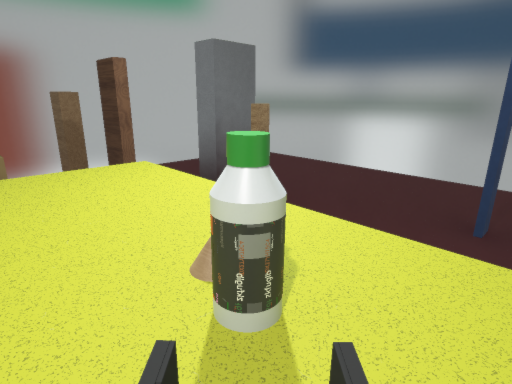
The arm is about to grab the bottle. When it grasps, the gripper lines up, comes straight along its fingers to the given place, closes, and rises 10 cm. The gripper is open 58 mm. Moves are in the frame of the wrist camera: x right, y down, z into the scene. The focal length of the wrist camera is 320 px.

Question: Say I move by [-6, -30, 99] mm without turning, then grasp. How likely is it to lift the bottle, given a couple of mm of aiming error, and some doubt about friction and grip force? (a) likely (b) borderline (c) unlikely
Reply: a

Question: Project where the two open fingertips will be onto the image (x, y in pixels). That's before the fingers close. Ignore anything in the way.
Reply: [204, 241] and [288, 242]

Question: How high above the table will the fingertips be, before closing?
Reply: 57 mm
